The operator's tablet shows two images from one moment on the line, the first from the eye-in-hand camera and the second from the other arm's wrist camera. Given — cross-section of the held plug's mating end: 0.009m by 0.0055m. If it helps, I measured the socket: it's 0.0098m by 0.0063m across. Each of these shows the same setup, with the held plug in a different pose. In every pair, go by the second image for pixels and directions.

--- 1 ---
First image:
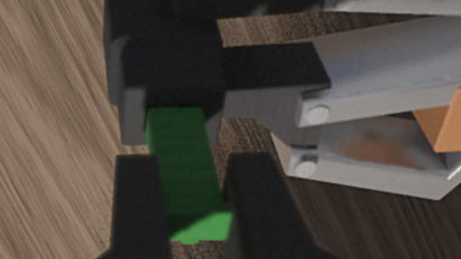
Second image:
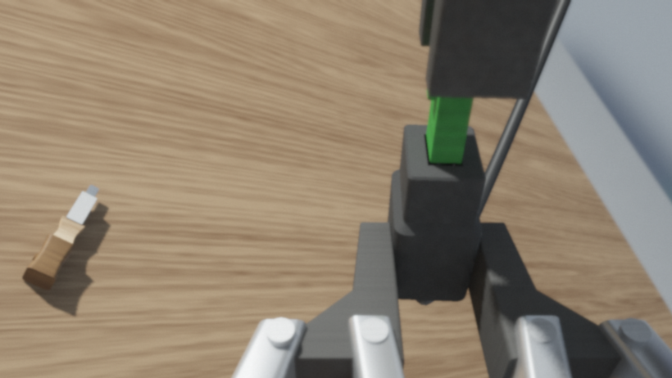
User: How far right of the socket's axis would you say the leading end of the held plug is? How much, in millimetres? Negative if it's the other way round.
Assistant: 0
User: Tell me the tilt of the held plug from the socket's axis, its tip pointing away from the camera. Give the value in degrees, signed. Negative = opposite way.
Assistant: 0
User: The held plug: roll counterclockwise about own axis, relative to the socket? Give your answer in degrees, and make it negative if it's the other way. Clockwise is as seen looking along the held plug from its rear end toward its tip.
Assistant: 0
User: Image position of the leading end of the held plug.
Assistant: (442, 149)
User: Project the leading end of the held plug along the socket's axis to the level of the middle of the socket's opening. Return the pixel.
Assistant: (442, 149)
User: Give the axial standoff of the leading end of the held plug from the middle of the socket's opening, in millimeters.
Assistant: 0

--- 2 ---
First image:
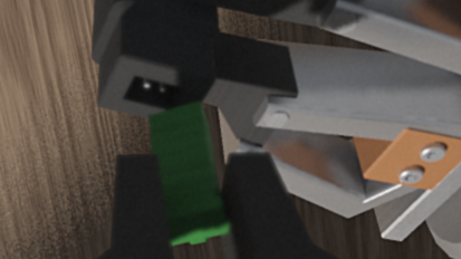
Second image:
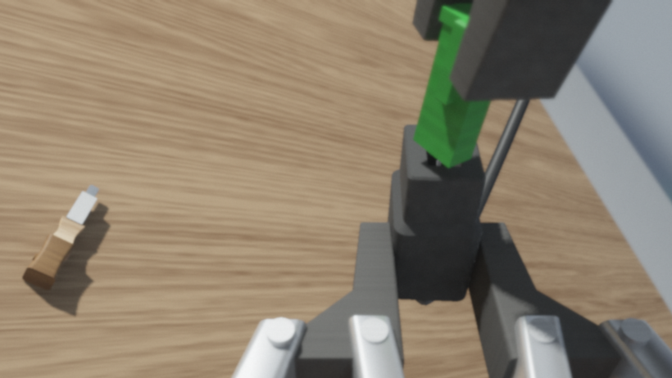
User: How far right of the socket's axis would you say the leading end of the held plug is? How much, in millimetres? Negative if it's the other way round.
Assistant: 0
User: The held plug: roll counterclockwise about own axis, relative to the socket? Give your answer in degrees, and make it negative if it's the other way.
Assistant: +39
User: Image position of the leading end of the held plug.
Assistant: (441, 150)
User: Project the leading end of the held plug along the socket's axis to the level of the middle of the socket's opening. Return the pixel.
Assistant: (438, 164)
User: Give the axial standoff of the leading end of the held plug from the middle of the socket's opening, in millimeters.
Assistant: 3

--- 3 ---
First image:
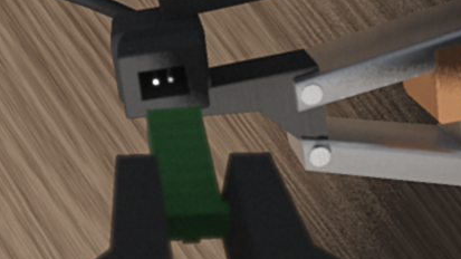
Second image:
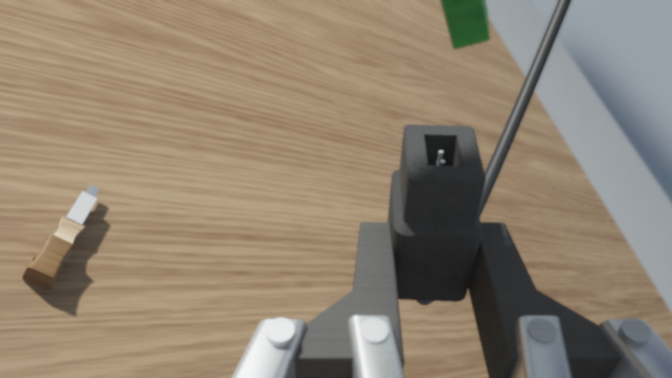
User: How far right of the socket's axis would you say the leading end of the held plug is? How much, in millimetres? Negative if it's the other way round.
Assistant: +1
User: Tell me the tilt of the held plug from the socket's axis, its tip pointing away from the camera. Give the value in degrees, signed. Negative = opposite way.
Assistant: +6
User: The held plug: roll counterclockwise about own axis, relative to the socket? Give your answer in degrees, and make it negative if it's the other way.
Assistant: -7
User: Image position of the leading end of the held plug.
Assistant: (471, 31)
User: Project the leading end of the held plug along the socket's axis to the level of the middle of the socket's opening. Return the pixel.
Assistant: (450, 151)
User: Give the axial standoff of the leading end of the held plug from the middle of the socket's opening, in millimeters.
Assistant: 23

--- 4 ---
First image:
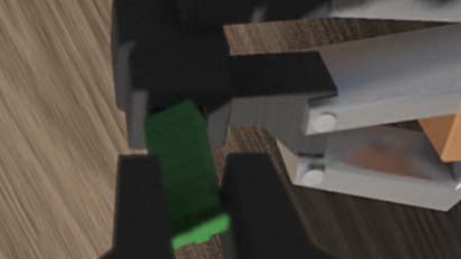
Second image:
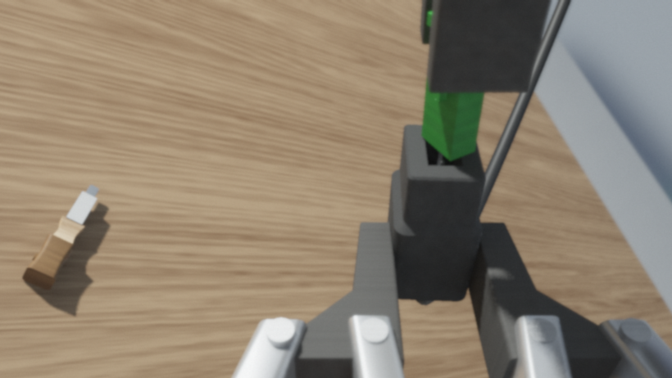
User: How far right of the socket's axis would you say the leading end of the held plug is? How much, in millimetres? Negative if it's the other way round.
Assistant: +1
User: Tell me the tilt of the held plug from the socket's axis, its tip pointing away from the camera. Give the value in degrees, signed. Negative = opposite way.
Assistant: +1
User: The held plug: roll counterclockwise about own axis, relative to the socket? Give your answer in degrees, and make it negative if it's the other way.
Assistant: +31
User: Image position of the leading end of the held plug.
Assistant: (447, 144)
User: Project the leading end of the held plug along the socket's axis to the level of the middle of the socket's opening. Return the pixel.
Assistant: (447, 146)
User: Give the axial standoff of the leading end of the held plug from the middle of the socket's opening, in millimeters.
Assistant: 0

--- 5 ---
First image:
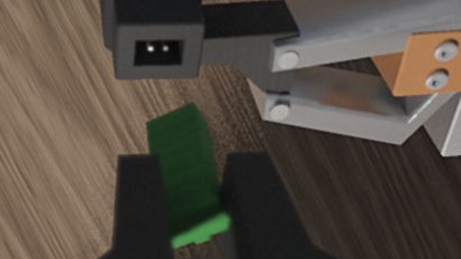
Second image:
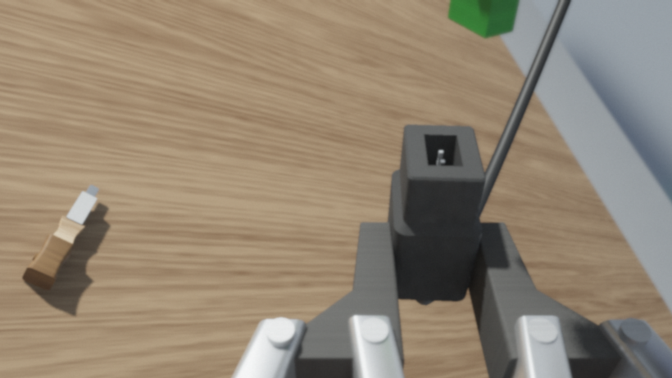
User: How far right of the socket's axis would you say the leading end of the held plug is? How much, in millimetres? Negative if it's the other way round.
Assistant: +2
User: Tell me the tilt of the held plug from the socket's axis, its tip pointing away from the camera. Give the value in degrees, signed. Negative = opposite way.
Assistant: -2
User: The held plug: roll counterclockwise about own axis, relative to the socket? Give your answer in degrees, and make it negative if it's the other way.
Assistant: +31
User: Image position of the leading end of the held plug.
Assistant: (479, 26)
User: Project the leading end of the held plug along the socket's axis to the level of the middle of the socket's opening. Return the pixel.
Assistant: (456, 150)
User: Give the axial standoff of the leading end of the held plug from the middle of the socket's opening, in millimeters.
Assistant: 24
